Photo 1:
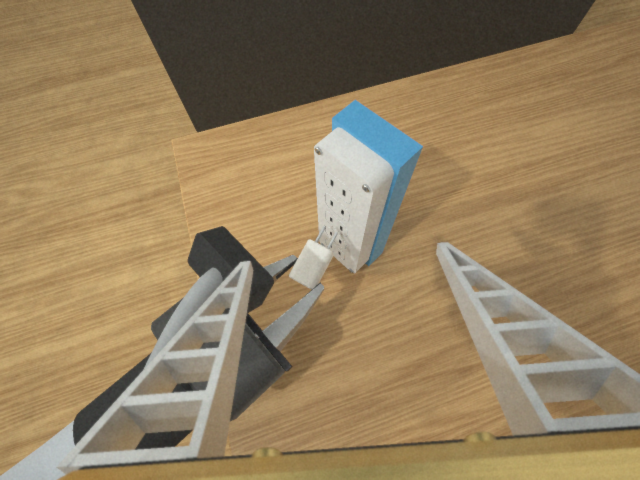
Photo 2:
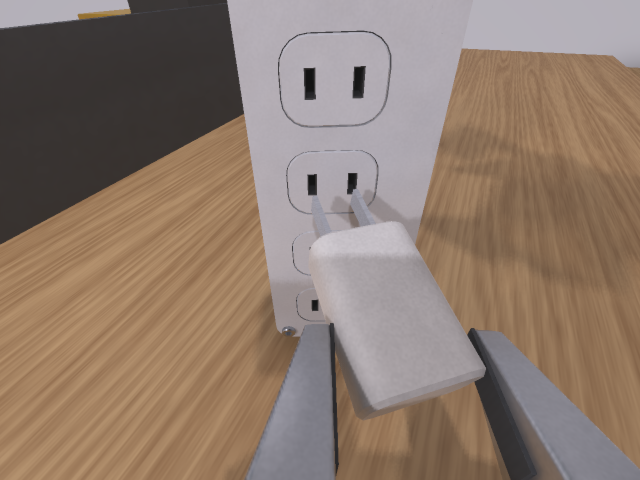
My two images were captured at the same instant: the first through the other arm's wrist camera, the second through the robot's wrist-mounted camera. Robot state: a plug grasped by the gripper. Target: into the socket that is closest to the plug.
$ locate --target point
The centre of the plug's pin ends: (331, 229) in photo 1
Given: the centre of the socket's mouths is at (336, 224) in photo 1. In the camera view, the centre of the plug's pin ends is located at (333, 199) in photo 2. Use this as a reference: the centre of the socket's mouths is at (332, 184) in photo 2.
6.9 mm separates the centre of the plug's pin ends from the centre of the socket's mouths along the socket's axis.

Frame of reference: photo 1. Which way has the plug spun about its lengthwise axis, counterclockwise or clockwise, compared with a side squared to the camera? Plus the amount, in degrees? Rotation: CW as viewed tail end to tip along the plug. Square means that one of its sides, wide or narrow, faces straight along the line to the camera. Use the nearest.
Can't tell exactly from this view: probably between 6 deg counterclockwise and 36 deg counterclockwise. A closer look or another angle would help.
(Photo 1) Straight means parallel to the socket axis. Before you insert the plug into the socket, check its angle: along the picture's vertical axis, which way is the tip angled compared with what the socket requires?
Up
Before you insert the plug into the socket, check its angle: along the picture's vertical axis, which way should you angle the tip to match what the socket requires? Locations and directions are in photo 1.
Down
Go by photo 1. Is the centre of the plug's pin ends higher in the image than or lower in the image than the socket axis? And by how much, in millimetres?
0 mm
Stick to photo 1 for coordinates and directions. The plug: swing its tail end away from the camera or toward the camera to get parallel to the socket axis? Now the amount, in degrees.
10 deg toward
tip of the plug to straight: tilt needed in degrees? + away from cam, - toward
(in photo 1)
+10°
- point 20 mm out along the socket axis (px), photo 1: (320, 238)
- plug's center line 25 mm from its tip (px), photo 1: (317, 253)
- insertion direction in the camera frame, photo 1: [0.70, -0.65, 0.28]
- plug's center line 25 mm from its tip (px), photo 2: (364, 268)
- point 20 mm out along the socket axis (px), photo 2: (337, 222)
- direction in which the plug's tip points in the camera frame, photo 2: [-0.27, -0.77, 0.58]
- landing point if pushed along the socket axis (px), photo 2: (332, 187)
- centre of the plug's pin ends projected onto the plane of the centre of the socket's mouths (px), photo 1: (336, 224)
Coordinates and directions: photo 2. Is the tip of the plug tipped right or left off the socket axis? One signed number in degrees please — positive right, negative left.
-12
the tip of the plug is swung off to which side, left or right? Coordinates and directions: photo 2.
left
